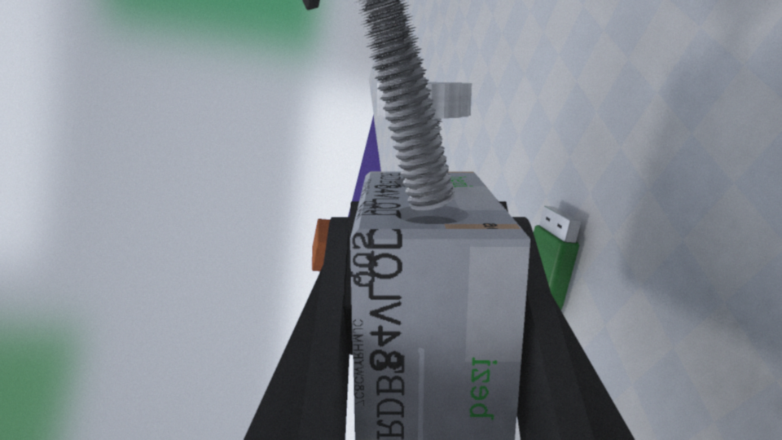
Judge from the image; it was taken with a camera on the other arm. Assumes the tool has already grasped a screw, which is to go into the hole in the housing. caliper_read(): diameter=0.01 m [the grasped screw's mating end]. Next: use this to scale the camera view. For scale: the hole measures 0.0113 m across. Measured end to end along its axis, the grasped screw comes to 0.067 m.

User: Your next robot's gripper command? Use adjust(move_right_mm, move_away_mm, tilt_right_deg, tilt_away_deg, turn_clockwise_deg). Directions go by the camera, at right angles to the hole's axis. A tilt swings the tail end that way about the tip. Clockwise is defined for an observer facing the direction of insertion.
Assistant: adjust(-0.1, -0.3, 14, 8, 0)
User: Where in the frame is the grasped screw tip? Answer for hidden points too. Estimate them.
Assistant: (432, 201)
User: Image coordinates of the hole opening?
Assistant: (431, 213)
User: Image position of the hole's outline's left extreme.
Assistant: (404, 213)
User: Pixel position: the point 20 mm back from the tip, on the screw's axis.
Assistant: (408, 107)
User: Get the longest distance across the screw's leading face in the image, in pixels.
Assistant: 46
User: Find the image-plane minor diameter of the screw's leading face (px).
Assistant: 16
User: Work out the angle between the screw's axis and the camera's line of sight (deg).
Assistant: 69
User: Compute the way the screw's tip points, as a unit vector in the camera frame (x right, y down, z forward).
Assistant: [0.26, 0.89, 0.37]
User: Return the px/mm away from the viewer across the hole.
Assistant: 1.3
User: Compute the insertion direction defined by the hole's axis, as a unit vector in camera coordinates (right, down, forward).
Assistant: [0.00, 0.96, 0.27]
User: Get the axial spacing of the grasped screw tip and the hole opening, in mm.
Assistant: 3
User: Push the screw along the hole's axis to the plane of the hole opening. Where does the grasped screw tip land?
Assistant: (432, 213)
